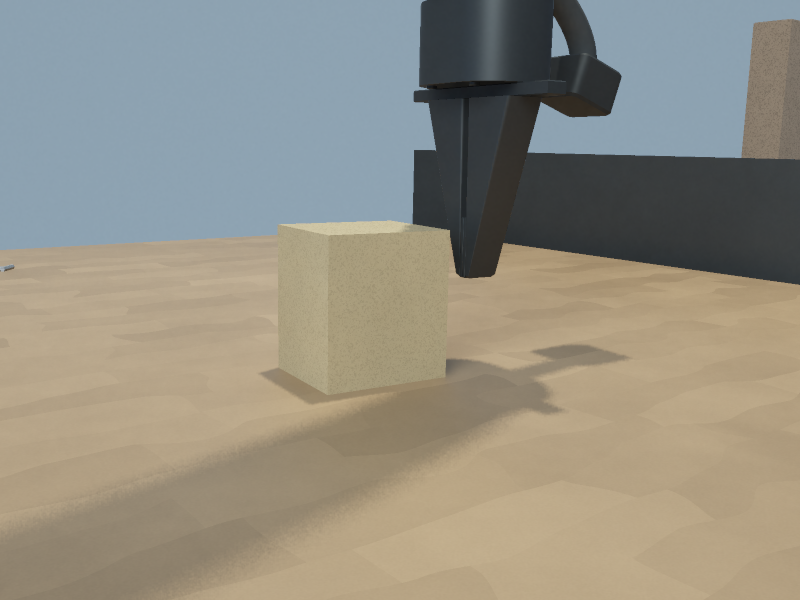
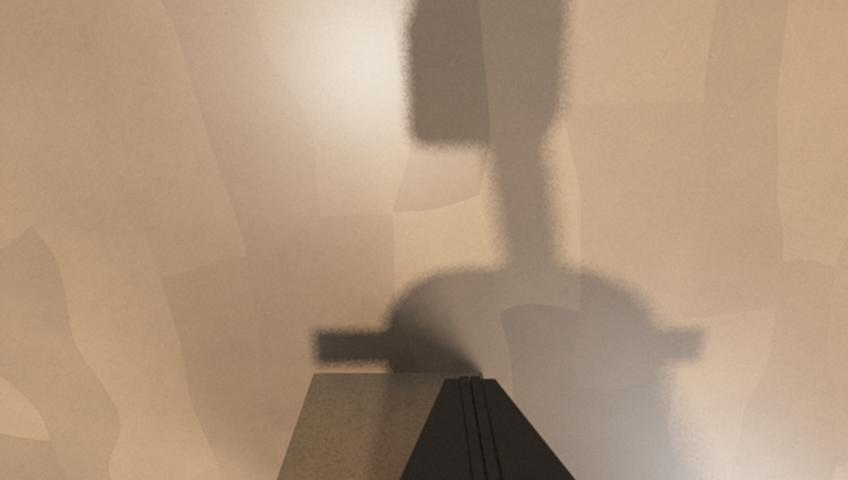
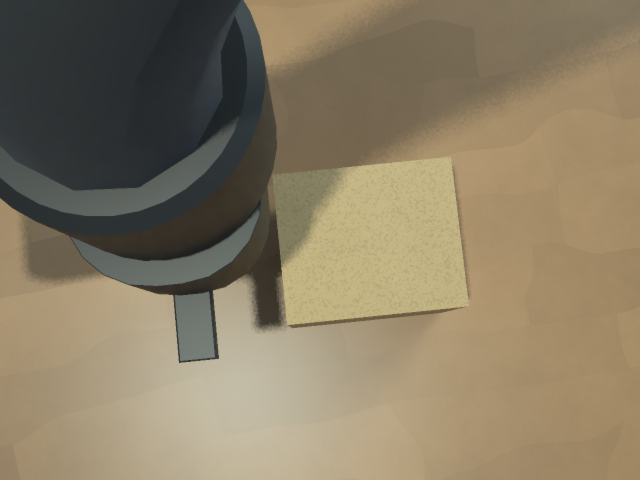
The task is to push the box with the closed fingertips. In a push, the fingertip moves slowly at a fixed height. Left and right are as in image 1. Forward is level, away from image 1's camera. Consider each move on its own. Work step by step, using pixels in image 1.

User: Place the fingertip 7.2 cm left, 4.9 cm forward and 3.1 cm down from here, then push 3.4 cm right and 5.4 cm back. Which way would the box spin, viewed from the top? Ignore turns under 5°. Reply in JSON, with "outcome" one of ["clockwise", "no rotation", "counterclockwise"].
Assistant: Center of mass: (361, 300)
Path: (336, 315) to (396, 338)
Looking along the push, its line passes 2.0 cm left of the center of mass.
Pushing on the left turns it clockwise.
Answer: {"outcome": "clockwise"}

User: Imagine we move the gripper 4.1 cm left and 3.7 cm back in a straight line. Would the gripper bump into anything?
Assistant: Path of the gripper's tip: (475, 276) to (392, 287)
Height above the table: 4.6 cm to 4.6 cm
After 1.5 cm, a finger hits the box at (444, 229).
Answer: Yes

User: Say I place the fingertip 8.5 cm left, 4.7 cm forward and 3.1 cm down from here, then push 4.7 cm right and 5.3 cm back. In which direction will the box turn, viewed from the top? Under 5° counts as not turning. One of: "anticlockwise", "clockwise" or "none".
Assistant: Center of mass: (361, 300)
Path: (313, 315) to (397, 338)
Looking along the push, its line passes 1.9 cm left of the center of mass.
Pushing on the left turns it clockwise.
Answer: clockwise

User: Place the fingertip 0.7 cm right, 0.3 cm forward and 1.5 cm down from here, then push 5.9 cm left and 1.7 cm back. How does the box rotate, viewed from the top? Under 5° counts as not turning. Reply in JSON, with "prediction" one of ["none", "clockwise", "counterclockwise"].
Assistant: Center of mass: (361, 300)
Path: (487, 305) to (368, 309)
The line of the push goes through the center of mass.
That leaves almost no lever to turn it.
Answer: {"prediction": "none"}

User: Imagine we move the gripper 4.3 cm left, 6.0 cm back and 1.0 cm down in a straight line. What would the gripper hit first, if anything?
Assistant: Path of the gripper's tip: (475, 276) to (385, 318)
Height above the table: 4.6 cm to 3.6 cm
After 1.6 cm, a finger hits the box at (448, 230).
Answer: The box

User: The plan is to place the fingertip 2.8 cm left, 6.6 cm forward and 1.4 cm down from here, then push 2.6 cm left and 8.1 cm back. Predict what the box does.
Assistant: Center of mass: (361, 300)
Path: (416, 282) to (364, 308)
Looking along the push, its line passes 0.2 cm left of the center of mass.
That leaves almost no lever to turn it.
Answer: It slides along with almost no turn.
